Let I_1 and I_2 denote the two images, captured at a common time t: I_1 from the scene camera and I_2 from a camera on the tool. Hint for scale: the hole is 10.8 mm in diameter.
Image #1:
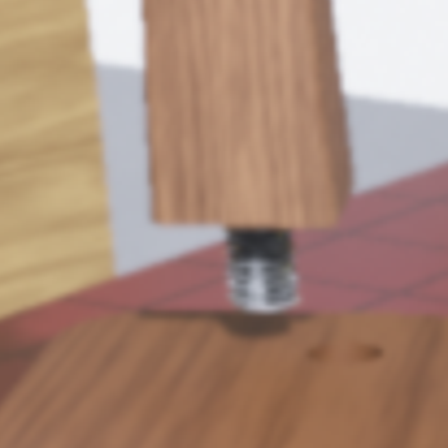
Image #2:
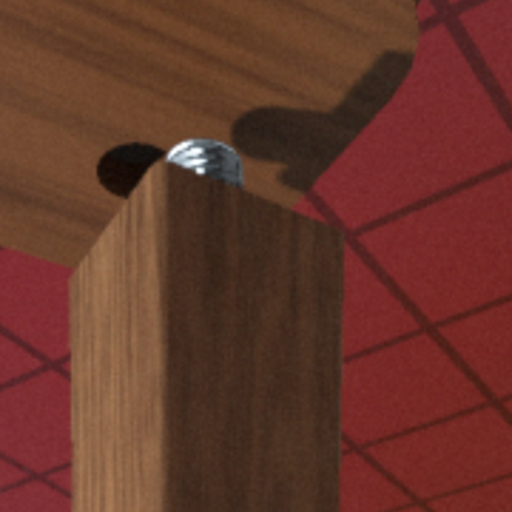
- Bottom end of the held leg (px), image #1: (264, 302)
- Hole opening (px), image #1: (345, 353)
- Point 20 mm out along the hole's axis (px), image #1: (336, 216)
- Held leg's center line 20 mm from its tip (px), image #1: (252, 165)
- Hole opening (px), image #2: (137, 172)
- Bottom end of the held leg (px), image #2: (203, 164)
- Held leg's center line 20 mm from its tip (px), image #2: (203, 297)
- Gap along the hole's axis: 6 mm
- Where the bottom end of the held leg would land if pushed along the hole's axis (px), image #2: (202, 124)
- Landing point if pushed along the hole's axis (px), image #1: (267, 345)

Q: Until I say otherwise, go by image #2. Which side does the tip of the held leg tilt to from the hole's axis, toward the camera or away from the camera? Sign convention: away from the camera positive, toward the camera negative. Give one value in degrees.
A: 1

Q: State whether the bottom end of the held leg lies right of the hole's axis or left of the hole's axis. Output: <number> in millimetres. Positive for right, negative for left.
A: 9

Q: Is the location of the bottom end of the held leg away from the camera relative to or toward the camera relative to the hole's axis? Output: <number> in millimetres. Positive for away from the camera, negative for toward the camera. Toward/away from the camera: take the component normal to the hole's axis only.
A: -8

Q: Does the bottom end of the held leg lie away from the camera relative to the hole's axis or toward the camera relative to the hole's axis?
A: Toward
